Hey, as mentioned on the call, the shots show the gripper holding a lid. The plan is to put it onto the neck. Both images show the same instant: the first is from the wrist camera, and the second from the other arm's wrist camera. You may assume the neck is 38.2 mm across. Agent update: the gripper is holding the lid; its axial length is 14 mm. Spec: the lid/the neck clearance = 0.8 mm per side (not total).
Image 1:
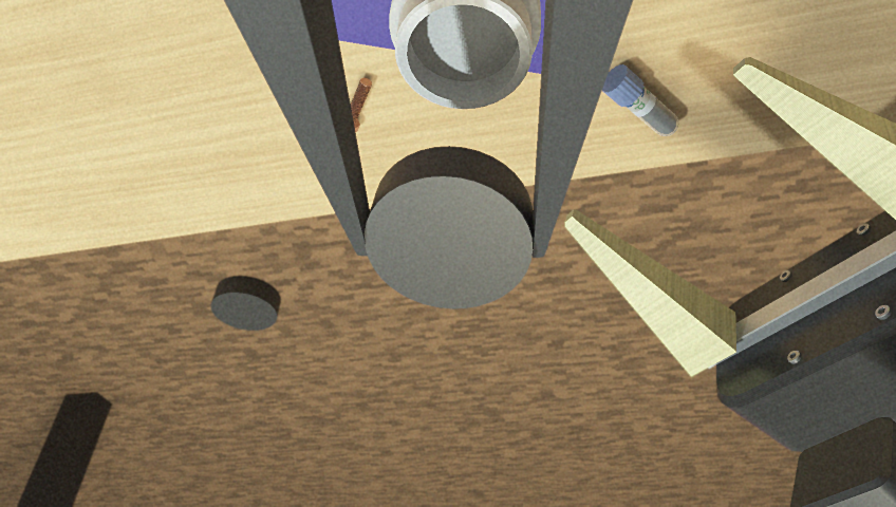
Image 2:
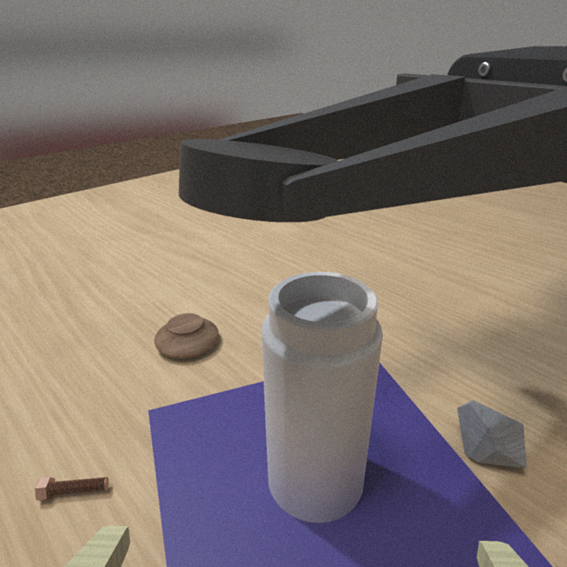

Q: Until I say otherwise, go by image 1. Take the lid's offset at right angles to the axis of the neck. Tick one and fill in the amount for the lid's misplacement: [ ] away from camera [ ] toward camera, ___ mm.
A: Away from camera, 23.7 mm
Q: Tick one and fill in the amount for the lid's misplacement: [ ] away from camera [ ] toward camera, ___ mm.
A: Away from camera, 23.7 mm
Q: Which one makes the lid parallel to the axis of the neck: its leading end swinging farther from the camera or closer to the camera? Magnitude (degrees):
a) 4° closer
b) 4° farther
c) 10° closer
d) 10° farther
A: c
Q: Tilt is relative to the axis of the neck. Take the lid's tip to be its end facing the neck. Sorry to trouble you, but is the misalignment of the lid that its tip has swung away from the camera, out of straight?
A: Yes
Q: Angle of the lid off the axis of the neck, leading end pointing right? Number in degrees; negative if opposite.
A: 3
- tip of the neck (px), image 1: (463, 56)
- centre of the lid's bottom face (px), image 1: (452, 214)
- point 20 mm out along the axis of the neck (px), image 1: (460, 101)
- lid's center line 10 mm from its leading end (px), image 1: (449, 237)
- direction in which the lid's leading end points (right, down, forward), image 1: [0.10, -0.64, 0.76]
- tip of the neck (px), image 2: (322, 296)
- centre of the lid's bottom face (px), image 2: (255, 202)
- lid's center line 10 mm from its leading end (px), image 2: (259, 166)
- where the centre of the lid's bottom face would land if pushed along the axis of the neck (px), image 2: (260, 313)
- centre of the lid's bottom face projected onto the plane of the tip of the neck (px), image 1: (458, 122)
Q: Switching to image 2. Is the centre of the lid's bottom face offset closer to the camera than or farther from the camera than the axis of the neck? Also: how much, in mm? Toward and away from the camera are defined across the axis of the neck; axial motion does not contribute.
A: closer, 10.9 mm
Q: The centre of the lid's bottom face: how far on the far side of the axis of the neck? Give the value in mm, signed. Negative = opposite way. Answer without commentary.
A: -10.9
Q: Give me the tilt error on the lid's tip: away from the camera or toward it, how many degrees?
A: Toward the camera, 8°
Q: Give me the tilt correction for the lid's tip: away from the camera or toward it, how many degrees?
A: Away from the camera, 8°
